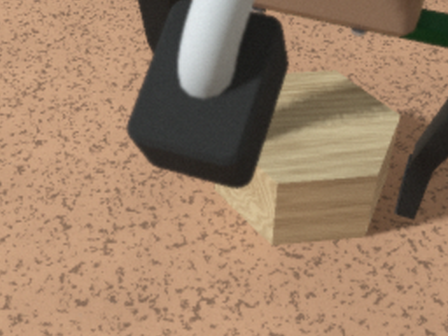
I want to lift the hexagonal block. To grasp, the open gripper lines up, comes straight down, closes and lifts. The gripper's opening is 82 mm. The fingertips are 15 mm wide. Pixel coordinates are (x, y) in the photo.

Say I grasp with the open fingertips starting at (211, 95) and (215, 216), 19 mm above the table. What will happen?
A finger catches its edge, and pushes it aside.
